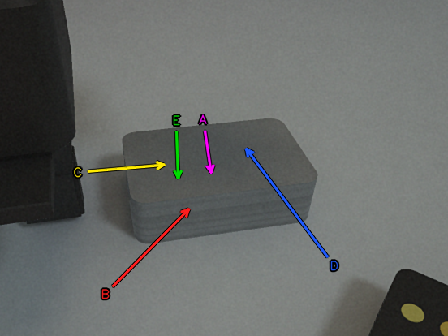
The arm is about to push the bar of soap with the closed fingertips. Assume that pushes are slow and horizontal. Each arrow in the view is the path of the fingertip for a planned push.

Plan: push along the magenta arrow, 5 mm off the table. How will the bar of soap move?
It slides along with almost no turn.
